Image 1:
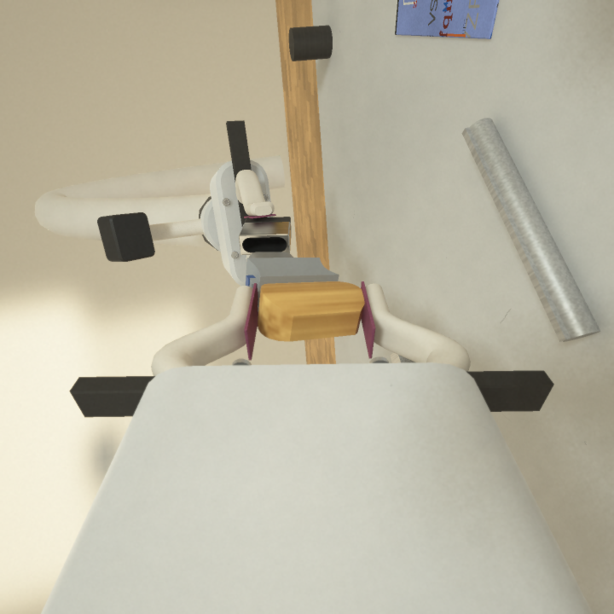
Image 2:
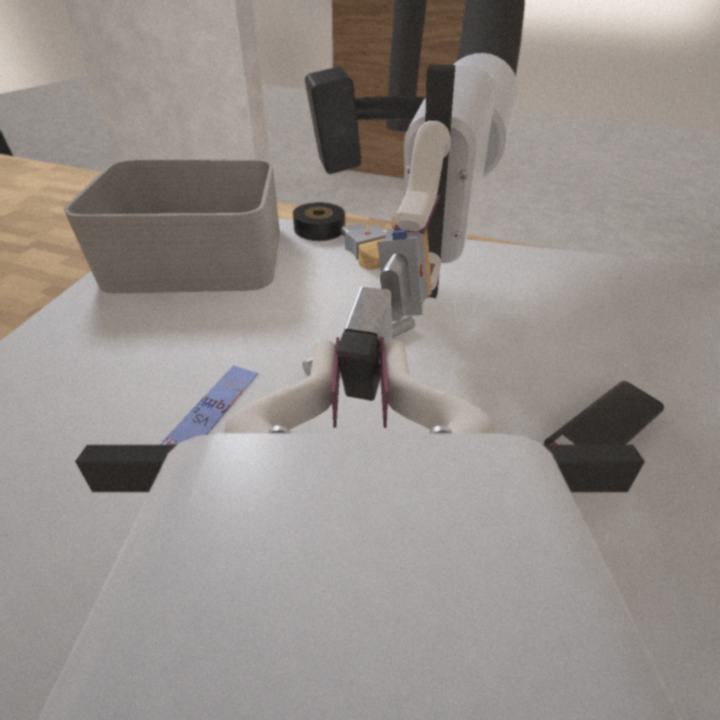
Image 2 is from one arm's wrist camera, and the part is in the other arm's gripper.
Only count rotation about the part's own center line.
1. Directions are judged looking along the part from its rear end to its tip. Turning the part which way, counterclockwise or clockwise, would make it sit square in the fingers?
Counterclockwise

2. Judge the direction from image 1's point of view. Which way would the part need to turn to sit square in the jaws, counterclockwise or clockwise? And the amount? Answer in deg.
10 degrees counterclockwise
